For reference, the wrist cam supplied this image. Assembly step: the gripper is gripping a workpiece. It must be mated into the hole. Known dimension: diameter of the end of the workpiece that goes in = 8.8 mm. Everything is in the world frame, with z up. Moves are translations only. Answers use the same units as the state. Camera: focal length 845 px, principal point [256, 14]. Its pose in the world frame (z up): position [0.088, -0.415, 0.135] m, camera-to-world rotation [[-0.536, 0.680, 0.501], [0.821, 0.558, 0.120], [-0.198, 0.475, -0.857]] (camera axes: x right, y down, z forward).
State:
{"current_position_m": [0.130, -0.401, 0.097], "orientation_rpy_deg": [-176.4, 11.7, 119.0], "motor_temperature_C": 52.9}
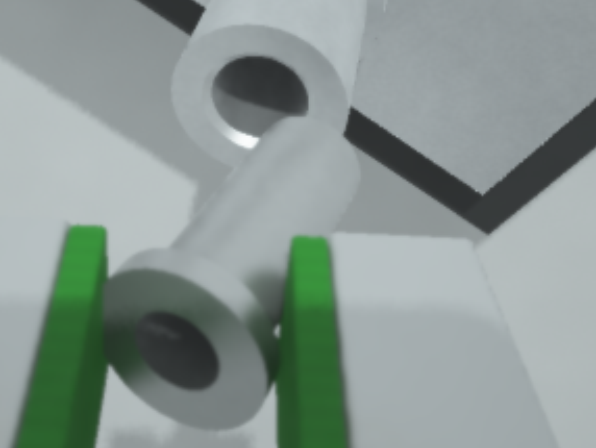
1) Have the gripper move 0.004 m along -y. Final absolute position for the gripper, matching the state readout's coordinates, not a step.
[0.130, -0.405, 0.097]
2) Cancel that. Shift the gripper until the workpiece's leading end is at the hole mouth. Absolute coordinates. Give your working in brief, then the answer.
Now at [0.130, -0.401, 0.097]
Move by [0.005, -0.004, -0.010]
x: 0.130 + 0.005 = 0.135
y: -0.401 - 0.004 = -0.405
z: 0.097 - 0.010 = 0.087
Final answer: [0.135, -0.405, 0.087]
